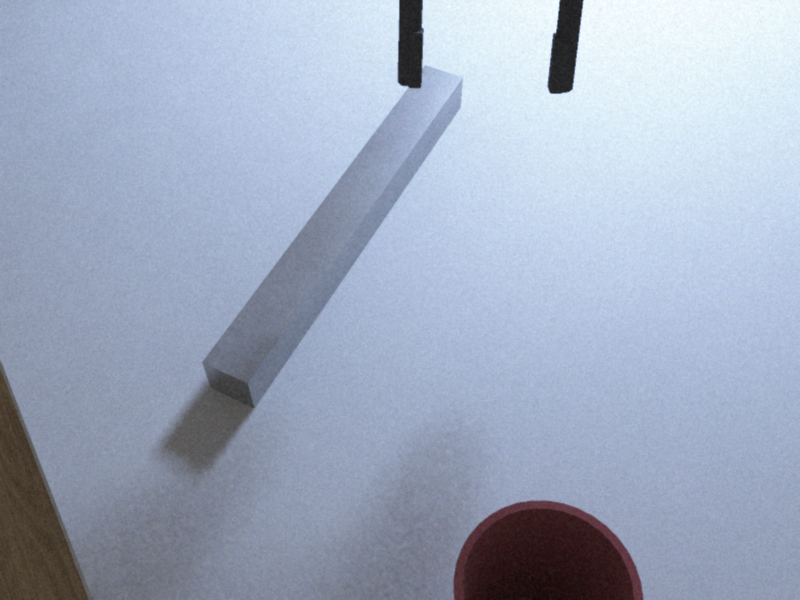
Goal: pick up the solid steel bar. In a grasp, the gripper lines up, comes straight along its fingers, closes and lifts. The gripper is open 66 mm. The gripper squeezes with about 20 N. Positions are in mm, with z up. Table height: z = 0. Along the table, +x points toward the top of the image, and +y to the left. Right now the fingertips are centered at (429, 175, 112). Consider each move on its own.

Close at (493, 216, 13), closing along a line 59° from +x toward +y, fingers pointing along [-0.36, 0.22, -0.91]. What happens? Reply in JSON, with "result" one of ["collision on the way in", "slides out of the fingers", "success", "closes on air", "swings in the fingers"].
{"result": "swings in the fingers"}

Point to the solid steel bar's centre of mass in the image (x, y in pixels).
(349, 216)

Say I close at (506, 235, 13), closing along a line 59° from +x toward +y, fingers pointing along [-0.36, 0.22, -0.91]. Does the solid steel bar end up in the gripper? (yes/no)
no
